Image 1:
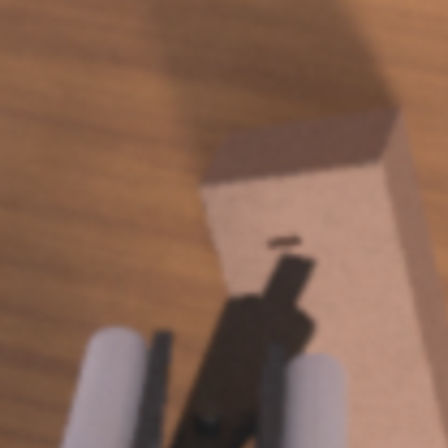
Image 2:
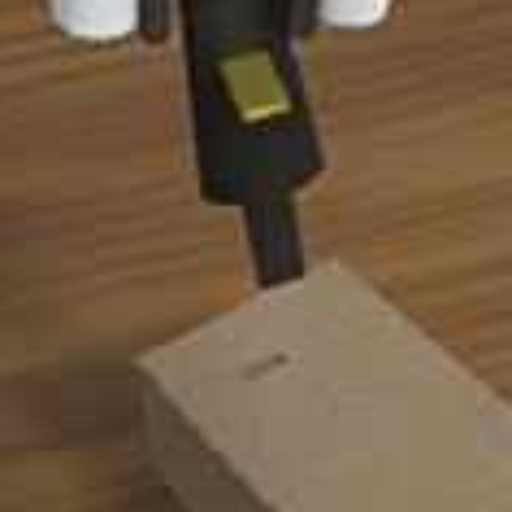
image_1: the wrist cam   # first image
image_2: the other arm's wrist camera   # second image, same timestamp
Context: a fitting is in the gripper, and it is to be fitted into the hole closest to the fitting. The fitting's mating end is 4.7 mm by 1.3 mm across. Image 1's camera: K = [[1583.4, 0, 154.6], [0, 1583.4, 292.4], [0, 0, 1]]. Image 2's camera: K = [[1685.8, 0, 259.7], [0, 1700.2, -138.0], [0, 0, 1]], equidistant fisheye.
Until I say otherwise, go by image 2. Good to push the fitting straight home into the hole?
Not yet. Tilt the fitting's back end 2° right and 5° away from the camera, pivoting on its leading end. Twist it 19° counterclockwise, as seen from its back end. Move the fitting 3.0 mm left and 3.2 mm towards the camera. Then slide it straight in.

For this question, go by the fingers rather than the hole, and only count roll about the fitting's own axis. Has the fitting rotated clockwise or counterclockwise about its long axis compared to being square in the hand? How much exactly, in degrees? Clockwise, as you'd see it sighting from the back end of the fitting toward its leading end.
Unclear from this view: somewhere between 15° clockwise and 15° counterclockwise. I'd look again from closer, or from another side.
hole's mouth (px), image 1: [283, 242]
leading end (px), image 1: [299, 258]
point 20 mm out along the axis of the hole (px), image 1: [247, 321]
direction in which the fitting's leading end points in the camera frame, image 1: [0.33, -0.54, 0.77]
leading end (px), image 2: [282, 279]
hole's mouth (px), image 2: [263, 367]
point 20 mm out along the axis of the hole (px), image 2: [238, 204]
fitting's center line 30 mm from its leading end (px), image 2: [233, 28]
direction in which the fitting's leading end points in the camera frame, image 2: [0.15, 0.85, 0.51]
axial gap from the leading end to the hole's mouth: 8.0 mm
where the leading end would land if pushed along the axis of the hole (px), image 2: [291, 340]
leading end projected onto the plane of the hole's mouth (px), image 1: [311, 229]

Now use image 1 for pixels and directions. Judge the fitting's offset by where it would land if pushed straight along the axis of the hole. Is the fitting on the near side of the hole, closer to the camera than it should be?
Yes

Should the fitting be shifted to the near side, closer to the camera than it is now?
No

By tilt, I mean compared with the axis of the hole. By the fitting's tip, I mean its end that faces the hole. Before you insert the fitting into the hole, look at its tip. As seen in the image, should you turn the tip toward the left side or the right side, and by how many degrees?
The left side, 2 degrees

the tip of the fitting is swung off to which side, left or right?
right
